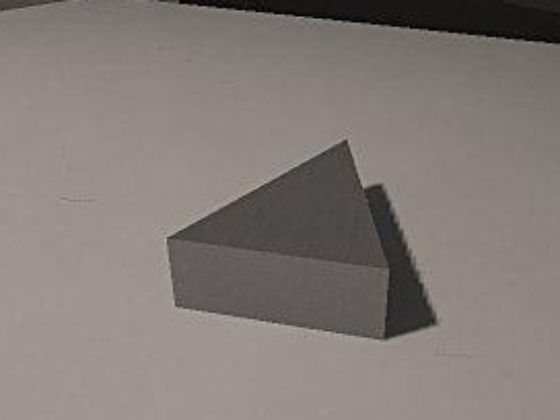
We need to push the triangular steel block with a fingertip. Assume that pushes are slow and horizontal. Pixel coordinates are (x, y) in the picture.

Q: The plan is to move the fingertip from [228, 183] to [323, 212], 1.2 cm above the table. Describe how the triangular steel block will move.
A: It slides, and turns clockwise by about 30° (seen from above).
